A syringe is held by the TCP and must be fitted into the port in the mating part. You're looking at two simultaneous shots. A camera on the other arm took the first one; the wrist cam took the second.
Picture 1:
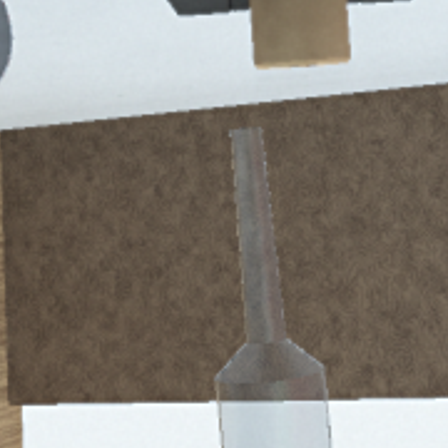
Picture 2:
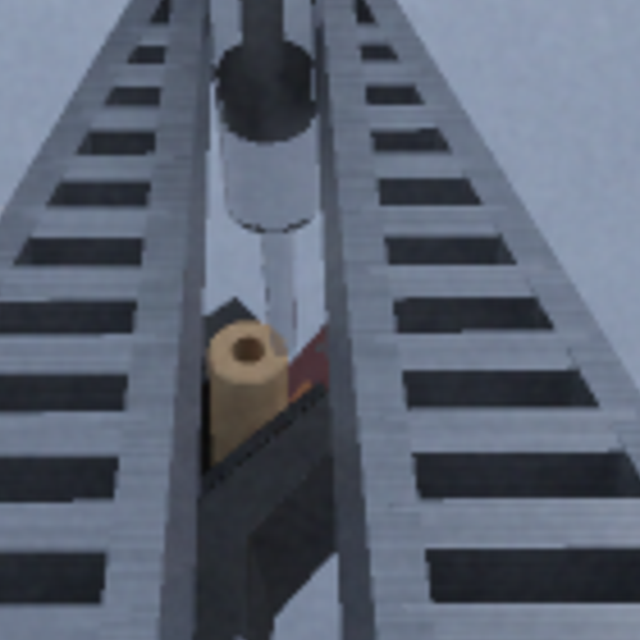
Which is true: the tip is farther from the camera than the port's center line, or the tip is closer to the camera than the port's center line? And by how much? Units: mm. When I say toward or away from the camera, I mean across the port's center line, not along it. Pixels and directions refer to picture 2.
closer, 4 mm

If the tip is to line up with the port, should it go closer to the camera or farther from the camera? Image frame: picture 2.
farther

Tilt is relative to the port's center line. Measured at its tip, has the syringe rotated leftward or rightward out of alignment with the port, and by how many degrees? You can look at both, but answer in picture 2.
Rightward, 2.8°
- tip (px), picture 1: [245, 128]
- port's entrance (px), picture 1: [302, 66]
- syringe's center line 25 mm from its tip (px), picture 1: [271, 389]
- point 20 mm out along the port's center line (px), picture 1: [317, 271]
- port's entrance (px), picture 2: [248, 350]
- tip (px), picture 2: [284, 346]
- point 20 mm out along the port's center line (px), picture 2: [246, 230]
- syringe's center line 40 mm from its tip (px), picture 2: [265, 76]
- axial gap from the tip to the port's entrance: 6 mm
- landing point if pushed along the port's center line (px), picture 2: [284, 378]
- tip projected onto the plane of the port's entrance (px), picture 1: [242, 70]
